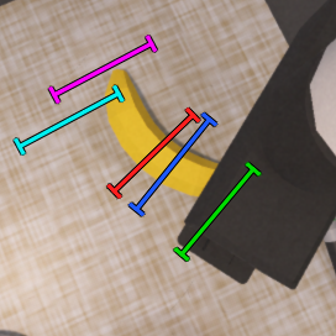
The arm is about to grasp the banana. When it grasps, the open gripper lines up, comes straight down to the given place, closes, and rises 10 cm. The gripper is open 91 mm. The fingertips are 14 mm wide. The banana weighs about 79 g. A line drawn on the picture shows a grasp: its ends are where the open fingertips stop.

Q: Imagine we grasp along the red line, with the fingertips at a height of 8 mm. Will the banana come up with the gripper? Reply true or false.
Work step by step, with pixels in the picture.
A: Open fingertips: (114, 191) and (192, 115)
Way in: clear.
The fingers overlap it by 21 mm from their tips.
Width at the pads: 34 mm
Once gripped, the pads press on it about 5° from head-on.
Weight: about 79 g
Center of mass: (160, 145), 8 mm horizontally from the middle of where it's gripped
The pads can hold that.
Answer: true
